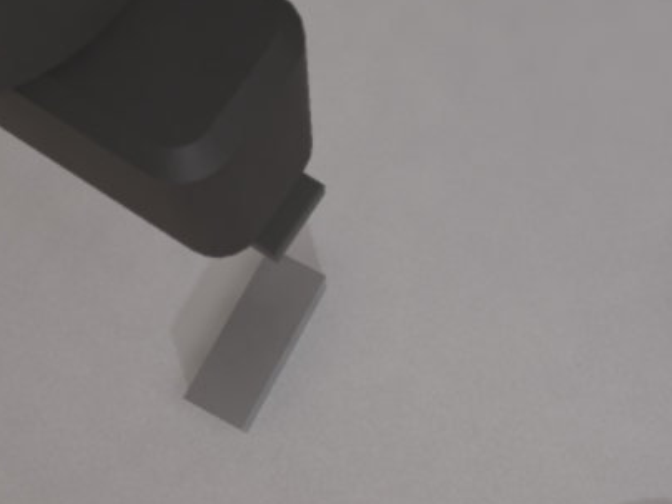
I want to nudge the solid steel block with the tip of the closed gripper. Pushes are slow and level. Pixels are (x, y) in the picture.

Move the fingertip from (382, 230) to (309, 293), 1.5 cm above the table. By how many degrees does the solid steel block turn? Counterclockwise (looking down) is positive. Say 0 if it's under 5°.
0
